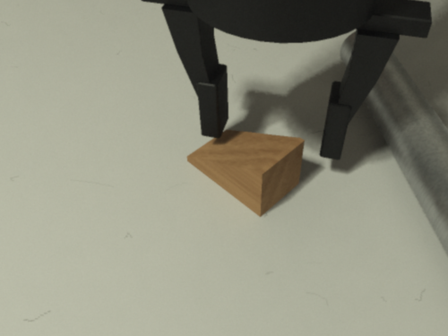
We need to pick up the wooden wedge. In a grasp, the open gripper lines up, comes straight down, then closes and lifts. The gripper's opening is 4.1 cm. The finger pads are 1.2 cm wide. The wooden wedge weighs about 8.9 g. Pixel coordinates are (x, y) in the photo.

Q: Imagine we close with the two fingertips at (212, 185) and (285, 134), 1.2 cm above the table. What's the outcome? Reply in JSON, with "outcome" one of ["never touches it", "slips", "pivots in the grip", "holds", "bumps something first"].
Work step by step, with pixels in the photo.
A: Way in: clear.
The fingers overlap it by 0.8 cm from their tips.
Width at the pads: 2.3 cm
Once gripped, the pads press on it head-on.
Weight: about 8.9 g
Center of mass: (251, 164), 0.0 cm horizontally from the middle of where it's gripped
The pads can hold that.
Answer: {"outcome": "holds"}
